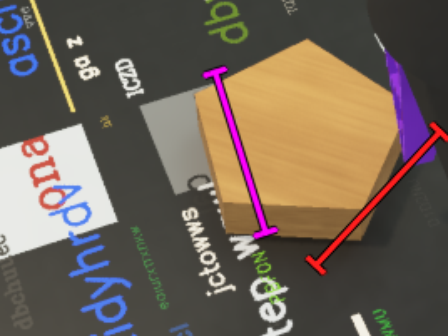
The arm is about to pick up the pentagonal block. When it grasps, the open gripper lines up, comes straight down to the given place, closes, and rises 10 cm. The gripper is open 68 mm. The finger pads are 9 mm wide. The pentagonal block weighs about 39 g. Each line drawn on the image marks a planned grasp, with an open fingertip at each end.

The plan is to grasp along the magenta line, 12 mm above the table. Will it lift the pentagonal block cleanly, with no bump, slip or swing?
Yes
